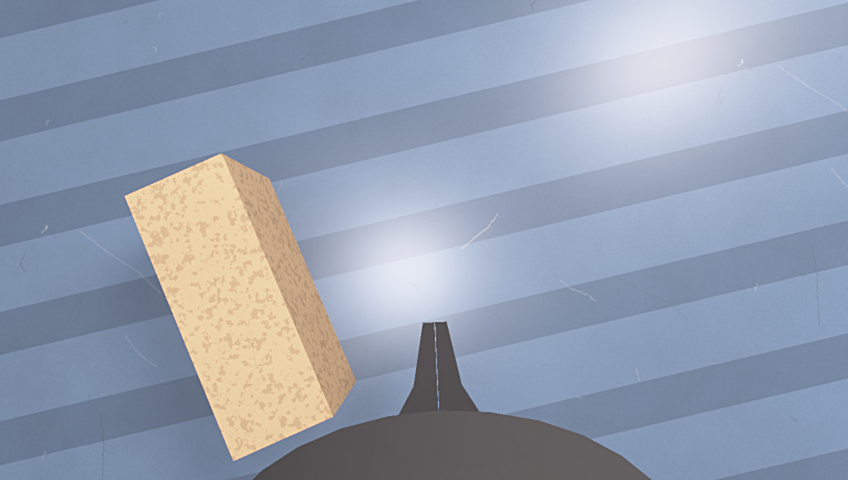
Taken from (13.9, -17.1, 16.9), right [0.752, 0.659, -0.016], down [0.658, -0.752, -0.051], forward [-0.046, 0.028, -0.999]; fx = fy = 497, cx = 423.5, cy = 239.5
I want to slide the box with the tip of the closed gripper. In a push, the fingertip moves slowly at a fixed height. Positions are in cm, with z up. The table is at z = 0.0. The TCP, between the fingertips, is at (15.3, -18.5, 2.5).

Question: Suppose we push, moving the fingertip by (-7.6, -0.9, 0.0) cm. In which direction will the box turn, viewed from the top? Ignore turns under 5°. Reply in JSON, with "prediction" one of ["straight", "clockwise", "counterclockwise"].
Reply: {"prediction": "counterclockwise"}

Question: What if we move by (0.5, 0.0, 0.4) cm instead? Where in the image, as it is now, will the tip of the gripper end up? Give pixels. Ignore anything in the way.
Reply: (448, 346)

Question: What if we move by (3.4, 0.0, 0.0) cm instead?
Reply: (524, 412)
